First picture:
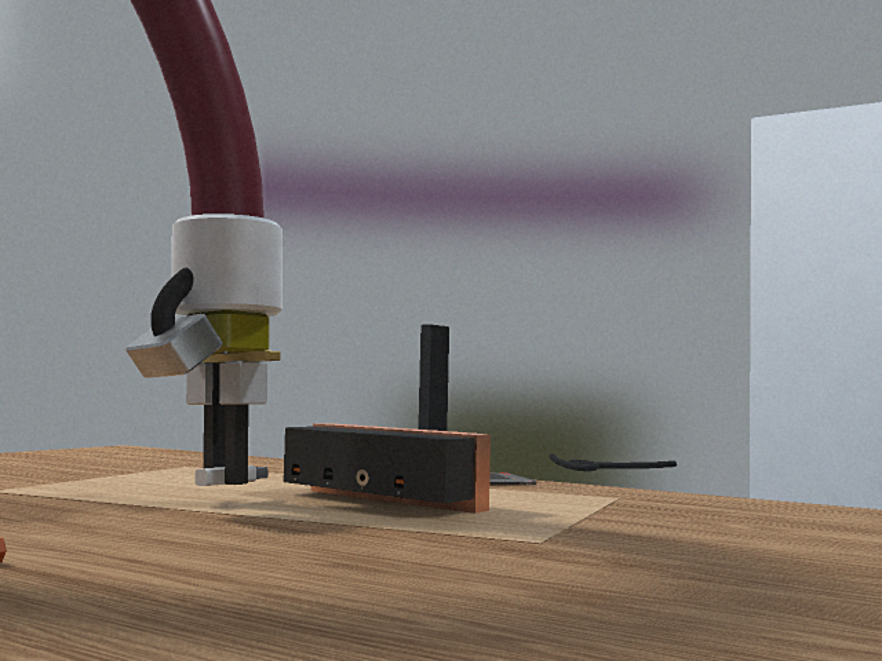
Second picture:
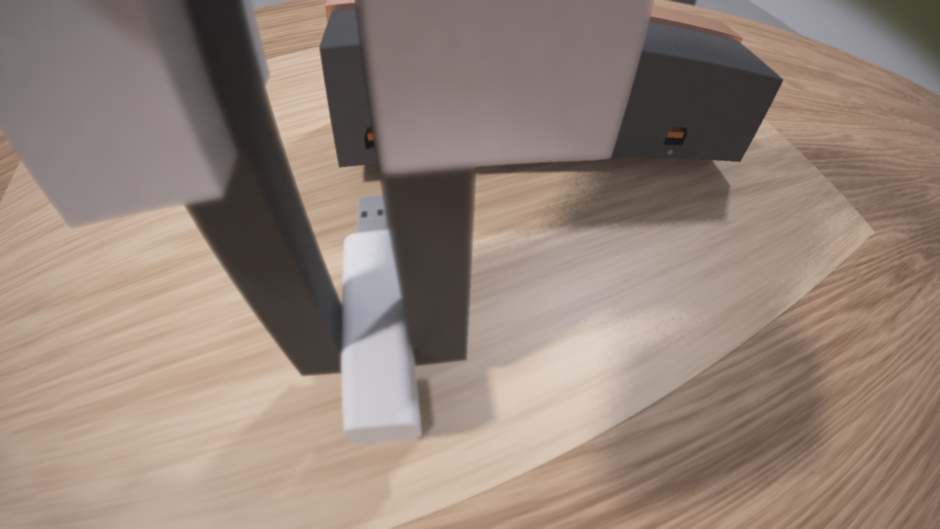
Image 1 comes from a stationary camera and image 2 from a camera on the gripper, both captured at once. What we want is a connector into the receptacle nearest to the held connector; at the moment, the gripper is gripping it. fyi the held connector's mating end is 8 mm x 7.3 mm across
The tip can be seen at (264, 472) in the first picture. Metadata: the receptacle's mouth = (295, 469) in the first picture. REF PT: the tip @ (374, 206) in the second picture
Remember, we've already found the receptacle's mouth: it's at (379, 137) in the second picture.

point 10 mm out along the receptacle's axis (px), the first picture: (285, 470)
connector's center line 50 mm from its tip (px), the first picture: (203, 477)
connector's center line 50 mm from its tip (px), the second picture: (382, 423)
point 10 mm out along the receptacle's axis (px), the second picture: (379, 159)
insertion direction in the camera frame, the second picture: [-0.14, -0.80, 0.58]
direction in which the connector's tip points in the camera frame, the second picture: [-0.14, -0.80, 0.58]
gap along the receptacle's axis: 27 mm
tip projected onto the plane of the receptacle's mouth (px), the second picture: (375, 138)
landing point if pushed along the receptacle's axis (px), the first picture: (294, 469)
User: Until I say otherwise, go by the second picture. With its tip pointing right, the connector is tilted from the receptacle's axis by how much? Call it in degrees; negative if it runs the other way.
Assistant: 0
